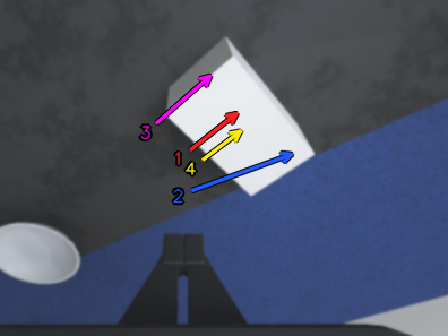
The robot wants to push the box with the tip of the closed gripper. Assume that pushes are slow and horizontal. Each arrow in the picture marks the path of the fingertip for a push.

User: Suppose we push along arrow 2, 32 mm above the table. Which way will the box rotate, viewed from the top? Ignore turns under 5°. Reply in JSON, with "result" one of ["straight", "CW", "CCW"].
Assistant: {"result": "CCW"}
